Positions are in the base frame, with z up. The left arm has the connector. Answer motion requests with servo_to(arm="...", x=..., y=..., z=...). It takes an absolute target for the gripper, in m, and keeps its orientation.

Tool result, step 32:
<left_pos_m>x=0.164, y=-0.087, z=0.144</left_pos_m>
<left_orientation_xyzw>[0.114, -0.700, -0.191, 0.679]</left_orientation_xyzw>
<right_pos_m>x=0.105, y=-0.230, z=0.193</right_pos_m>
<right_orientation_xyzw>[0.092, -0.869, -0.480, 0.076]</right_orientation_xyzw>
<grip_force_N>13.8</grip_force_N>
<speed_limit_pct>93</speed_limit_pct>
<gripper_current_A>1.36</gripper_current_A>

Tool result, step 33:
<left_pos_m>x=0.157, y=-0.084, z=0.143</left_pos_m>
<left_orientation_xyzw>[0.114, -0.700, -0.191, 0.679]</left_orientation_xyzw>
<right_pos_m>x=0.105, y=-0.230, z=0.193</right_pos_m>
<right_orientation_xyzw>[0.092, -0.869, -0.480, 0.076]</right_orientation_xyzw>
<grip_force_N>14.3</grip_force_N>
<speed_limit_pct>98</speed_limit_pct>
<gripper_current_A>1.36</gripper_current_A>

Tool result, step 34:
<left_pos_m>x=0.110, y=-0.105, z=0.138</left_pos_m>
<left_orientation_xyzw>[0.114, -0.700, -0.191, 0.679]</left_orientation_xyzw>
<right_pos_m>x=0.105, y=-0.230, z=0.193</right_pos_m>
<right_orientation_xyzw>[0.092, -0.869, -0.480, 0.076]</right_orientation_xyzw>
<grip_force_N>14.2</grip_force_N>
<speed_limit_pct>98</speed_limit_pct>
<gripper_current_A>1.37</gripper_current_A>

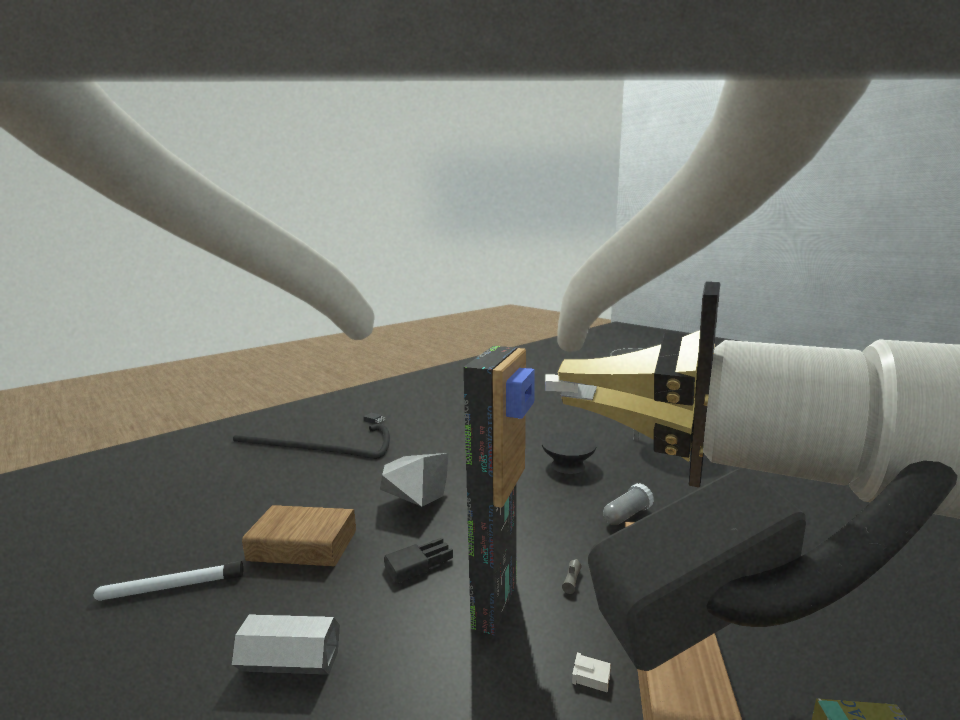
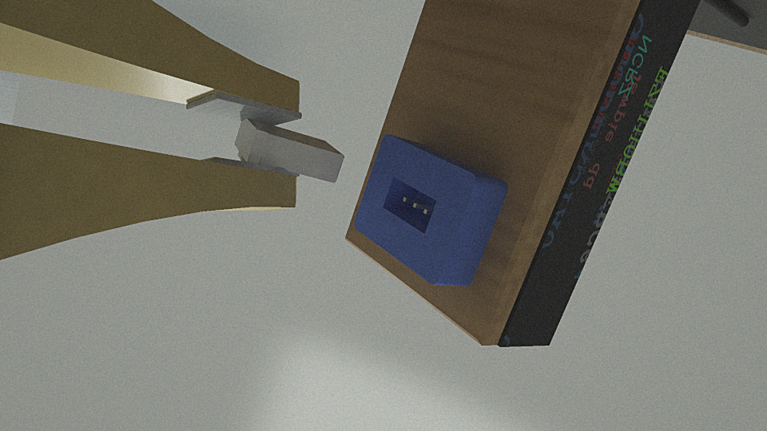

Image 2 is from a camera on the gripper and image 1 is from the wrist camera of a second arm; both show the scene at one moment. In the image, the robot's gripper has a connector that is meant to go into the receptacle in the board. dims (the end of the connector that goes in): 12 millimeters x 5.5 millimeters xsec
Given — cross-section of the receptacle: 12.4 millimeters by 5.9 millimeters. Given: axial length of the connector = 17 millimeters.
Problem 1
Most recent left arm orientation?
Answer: [0.114, -0.700, -0.191, 0.679]

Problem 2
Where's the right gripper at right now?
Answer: x=0.105, y=-0.230, z=0.193
